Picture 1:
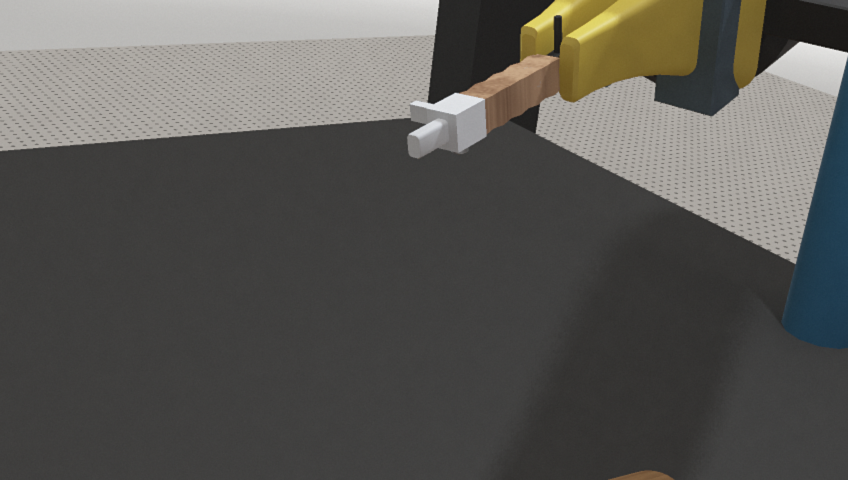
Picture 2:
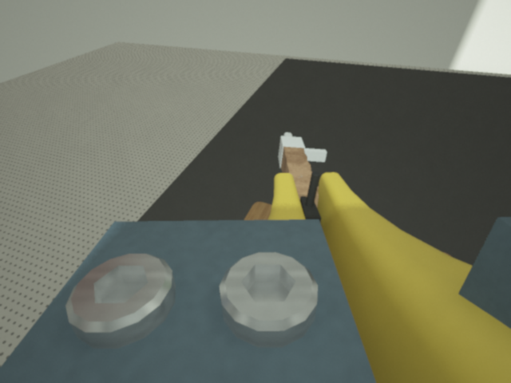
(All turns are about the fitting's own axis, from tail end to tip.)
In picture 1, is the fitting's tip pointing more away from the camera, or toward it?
Toward
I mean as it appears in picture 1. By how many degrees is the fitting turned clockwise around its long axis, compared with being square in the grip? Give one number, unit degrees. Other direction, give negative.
-5
